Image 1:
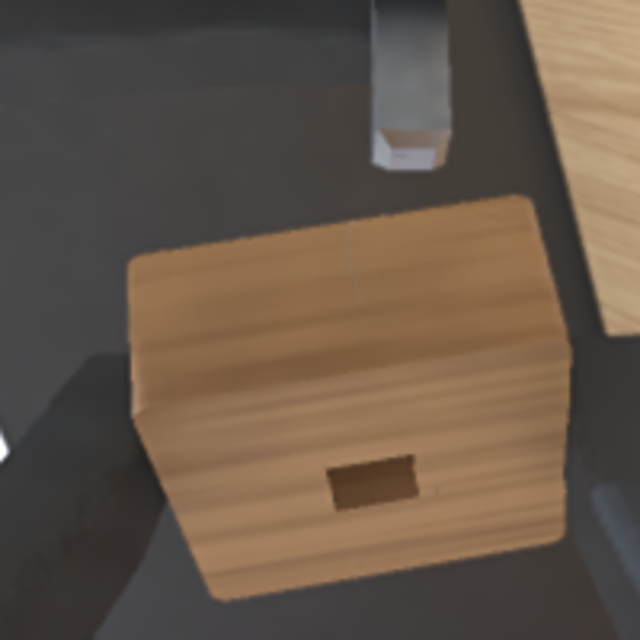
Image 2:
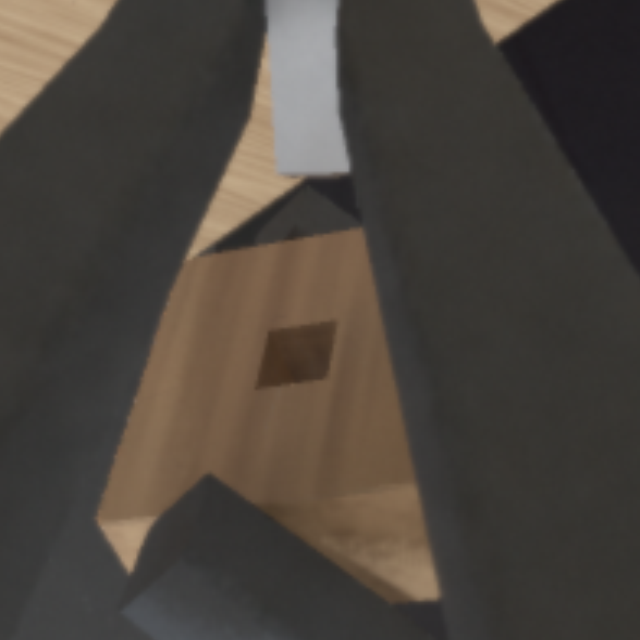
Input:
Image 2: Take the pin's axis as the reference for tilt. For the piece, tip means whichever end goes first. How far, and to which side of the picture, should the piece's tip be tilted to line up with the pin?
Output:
17° to the right
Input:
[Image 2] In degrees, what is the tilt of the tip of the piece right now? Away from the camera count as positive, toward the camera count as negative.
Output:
-5°
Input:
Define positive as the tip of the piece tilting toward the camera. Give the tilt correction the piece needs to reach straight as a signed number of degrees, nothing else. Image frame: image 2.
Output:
-5
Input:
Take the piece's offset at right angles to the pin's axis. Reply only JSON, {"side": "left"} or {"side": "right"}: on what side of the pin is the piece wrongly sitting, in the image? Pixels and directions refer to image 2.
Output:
{"side": "left"}
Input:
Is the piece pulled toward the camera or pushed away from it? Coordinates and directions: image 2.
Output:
pulled
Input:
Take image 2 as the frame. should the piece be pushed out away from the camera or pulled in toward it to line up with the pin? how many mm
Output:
pushed out away from the camera, 5.4 mm
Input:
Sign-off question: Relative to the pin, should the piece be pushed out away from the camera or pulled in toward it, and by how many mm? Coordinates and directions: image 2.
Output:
Out away from the camera, 5.4 mm
